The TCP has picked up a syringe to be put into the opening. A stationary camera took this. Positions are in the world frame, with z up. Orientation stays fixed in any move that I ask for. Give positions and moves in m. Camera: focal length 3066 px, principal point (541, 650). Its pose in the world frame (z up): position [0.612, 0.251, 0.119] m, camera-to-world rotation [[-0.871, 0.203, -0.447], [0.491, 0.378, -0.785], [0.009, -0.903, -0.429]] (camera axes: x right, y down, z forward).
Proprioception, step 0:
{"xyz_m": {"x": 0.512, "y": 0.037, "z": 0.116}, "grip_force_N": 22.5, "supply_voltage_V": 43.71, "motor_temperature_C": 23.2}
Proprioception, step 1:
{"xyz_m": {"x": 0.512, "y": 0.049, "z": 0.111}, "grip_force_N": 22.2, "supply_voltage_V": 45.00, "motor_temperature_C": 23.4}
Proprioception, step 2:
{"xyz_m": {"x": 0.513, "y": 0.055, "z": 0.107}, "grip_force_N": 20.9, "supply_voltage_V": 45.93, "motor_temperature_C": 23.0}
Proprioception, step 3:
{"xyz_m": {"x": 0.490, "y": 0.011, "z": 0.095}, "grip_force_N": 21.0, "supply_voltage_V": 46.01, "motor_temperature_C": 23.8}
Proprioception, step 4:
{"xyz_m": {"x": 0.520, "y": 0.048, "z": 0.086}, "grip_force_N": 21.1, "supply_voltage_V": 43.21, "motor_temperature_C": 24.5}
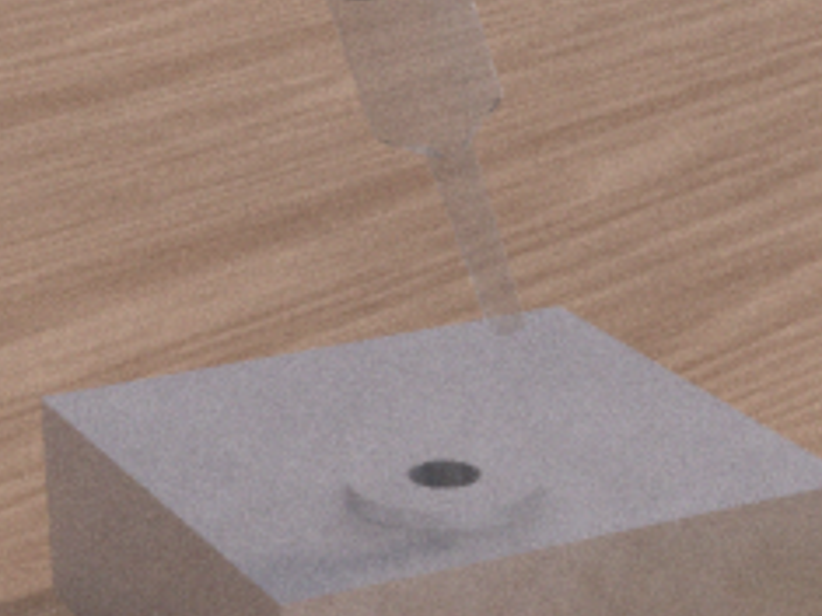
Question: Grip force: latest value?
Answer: 21.1 N
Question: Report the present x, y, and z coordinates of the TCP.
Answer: {"x": 0.520, "y": 0.048, "z": 0.086}
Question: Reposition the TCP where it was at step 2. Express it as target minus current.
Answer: {"x": -0.007, "y": 0.007, "z": 0.021}
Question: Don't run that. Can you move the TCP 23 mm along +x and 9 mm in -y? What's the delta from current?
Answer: {"x": 0.023, "y": -0.009, "z": 0.000}
